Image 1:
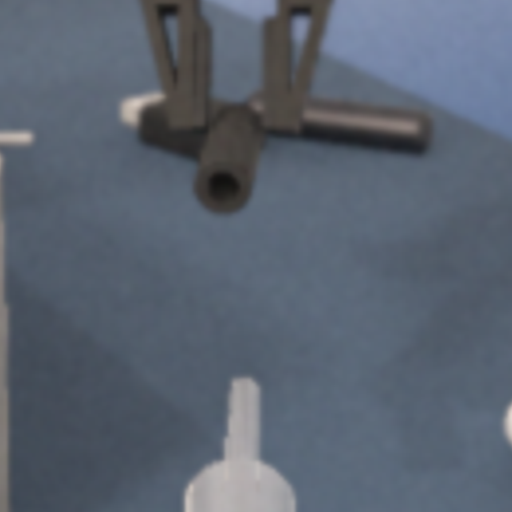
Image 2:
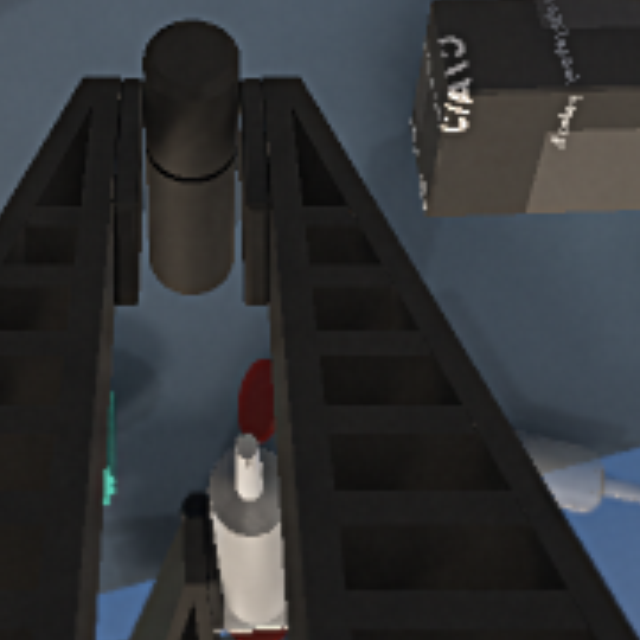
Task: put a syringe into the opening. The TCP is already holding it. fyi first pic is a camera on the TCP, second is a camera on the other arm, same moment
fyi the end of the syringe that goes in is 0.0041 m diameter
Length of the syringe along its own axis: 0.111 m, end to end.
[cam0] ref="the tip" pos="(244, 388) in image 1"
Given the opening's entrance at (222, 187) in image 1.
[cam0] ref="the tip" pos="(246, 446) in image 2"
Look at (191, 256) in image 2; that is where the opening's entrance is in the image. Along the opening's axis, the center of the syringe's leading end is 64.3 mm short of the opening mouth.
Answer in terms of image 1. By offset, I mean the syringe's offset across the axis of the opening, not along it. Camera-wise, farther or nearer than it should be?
Farther
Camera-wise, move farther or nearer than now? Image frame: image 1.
Nearer
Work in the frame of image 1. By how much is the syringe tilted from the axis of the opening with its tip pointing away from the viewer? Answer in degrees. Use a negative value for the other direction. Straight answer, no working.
-8.9
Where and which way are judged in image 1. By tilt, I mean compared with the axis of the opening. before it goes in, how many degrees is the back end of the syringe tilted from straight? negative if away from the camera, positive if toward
-8.9°
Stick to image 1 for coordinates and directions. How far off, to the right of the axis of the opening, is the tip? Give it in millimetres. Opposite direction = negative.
9.3
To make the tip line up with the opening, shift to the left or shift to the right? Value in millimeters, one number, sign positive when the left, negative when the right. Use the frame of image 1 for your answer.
9.3
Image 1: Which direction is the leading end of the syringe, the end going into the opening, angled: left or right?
left
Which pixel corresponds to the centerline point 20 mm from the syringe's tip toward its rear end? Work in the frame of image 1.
(240, 480)
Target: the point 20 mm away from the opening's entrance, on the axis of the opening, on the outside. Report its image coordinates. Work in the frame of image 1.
(212, 225)
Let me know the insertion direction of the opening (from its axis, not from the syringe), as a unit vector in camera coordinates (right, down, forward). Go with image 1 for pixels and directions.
[0.06, -0.35, 0.94]
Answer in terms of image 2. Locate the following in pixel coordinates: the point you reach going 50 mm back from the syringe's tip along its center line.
(252, 528)
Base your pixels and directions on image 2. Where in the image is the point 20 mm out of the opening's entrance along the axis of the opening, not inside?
(191, 343)
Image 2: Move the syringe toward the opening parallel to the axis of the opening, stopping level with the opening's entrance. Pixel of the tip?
(259, 196)
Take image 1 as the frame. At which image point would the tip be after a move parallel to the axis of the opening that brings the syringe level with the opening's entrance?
(271, 231)
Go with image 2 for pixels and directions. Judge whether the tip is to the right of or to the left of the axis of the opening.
Right
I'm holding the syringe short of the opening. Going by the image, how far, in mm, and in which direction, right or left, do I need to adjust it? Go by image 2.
7.6 mm, left
